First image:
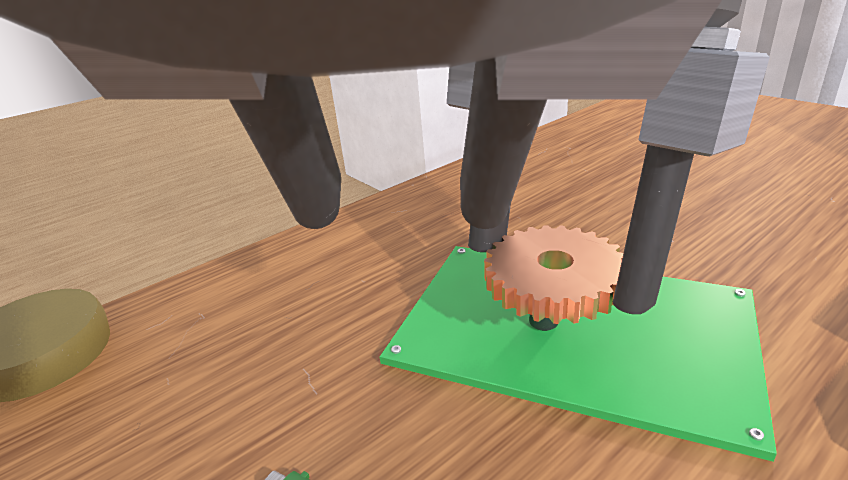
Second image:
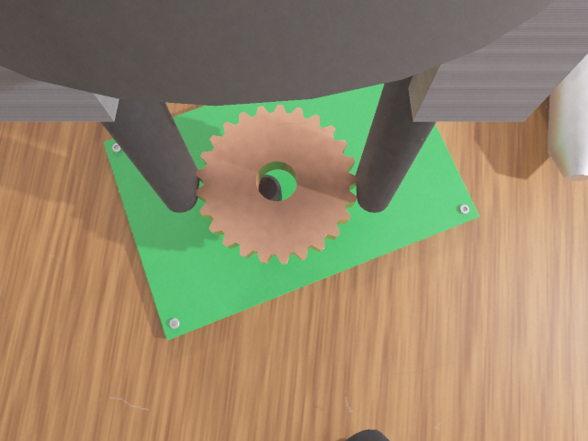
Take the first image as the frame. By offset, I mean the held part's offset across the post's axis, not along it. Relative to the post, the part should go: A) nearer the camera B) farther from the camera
B

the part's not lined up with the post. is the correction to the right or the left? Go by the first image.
to the left

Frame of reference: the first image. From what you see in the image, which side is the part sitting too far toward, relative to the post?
The right
